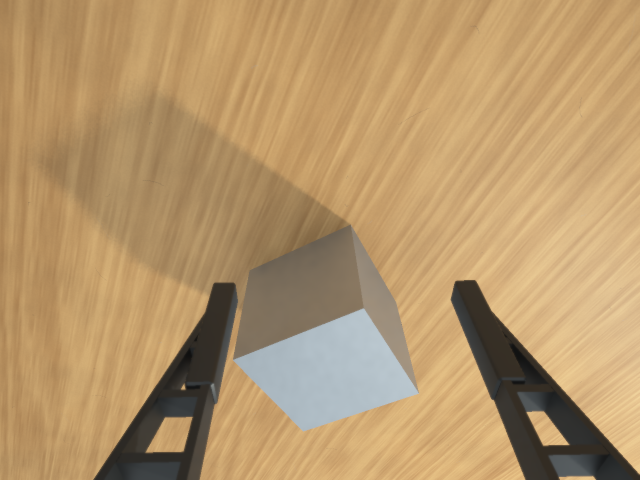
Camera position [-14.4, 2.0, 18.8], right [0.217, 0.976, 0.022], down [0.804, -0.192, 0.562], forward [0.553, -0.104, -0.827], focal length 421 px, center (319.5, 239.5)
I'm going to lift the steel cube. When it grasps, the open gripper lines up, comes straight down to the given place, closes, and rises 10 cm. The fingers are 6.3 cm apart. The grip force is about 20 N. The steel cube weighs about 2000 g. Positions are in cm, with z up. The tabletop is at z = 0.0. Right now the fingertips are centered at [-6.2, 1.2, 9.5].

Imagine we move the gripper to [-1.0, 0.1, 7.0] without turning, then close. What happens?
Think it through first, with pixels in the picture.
Open fingertips: [262, 349] and [414, 347]
Their height above the table: 7.0 cm
Way in: clear.
Between the pads: nothing. They close 0.6 cm short of it.
Answer: The fingers miss it, and close on air.

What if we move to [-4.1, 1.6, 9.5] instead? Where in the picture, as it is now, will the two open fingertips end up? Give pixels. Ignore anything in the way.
[270, 338] and [467, 336]

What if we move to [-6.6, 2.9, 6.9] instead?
[292, 221] and [481, 220]
